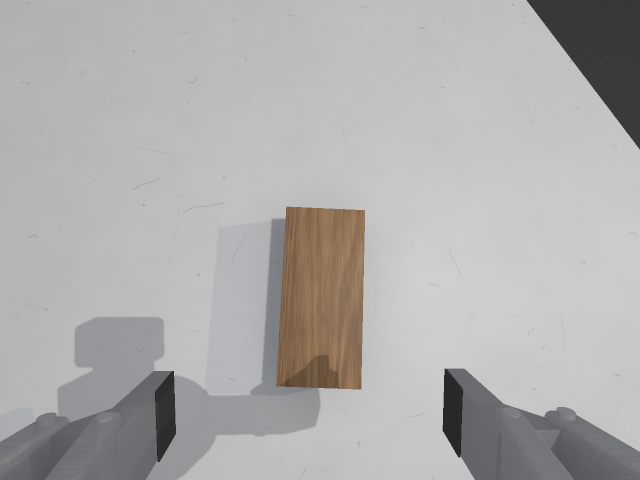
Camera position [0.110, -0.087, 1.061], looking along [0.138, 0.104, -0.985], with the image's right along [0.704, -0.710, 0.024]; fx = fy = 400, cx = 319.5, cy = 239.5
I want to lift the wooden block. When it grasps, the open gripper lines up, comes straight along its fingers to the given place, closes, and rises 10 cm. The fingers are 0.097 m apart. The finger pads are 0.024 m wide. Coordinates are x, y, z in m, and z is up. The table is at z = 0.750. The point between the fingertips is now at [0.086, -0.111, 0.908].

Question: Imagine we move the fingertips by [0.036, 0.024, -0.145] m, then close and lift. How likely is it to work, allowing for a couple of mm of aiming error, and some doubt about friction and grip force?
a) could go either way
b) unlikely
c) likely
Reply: c

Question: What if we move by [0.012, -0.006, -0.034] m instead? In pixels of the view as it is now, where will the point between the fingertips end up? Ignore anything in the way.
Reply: [337, 373]

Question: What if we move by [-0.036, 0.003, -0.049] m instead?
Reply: [251, 431]

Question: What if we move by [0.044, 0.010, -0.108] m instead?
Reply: [347, 300]

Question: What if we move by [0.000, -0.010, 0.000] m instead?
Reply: [329, 421]

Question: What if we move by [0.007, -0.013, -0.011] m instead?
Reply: [347, 404]

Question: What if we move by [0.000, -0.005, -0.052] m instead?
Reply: [317, 384]

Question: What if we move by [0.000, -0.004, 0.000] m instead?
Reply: [319, 410]

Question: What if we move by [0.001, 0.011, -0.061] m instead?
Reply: [296, 357]
